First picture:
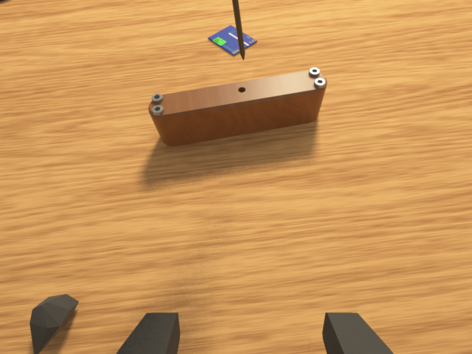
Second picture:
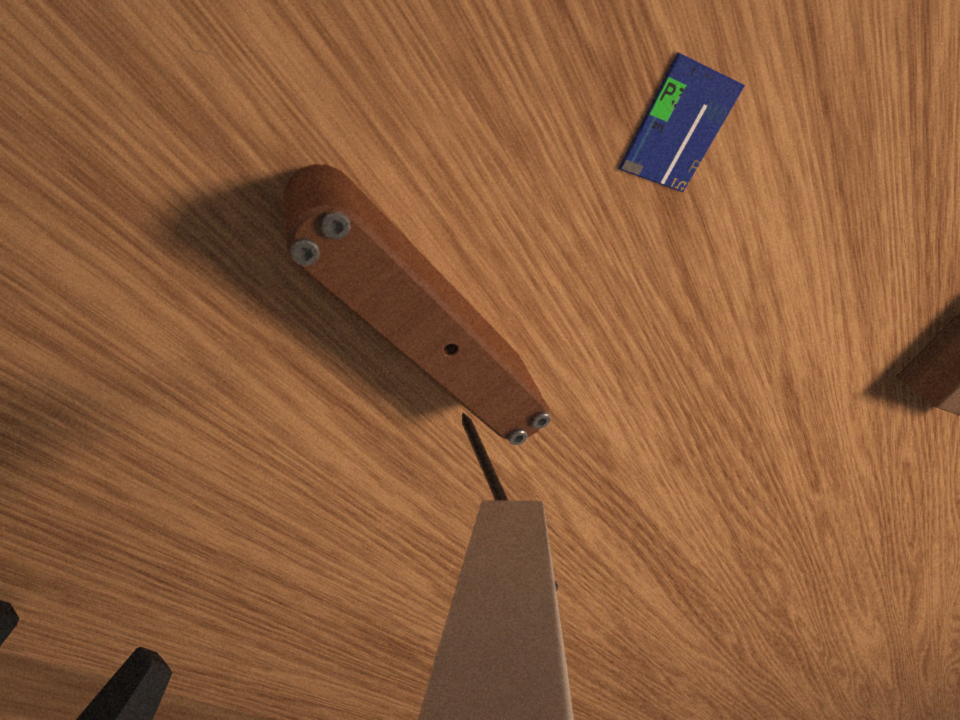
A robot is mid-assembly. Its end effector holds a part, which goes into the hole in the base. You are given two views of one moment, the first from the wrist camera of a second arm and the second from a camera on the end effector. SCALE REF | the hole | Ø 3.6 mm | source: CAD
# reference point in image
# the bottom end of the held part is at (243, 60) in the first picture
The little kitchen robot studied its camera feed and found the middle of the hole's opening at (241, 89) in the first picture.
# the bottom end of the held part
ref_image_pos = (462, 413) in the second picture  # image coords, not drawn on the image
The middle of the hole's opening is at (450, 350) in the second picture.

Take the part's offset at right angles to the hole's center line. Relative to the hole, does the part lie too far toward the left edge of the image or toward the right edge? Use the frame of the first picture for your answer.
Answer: It lies too far toward the right edge.
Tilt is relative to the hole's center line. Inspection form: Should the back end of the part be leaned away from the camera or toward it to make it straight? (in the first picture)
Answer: The back end should be leaned 3° toward the camera.
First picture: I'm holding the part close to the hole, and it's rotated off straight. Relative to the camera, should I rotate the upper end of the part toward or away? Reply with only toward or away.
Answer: toward
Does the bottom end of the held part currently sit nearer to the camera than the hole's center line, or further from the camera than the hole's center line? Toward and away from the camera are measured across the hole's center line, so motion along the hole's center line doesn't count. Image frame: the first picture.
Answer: nearer
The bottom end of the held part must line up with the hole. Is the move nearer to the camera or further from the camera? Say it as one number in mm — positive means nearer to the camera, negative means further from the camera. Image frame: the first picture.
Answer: -3.3
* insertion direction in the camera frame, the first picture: [0.05, 0.51, 0.86]
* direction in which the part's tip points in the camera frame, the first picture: [0.14, 0.55, 0.82]
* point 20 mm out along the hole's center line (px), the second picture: (472, 402)
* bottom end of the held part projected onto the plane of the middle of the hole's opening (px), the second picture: (442, 360)
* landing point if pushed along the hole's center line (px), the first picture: (244, 94)
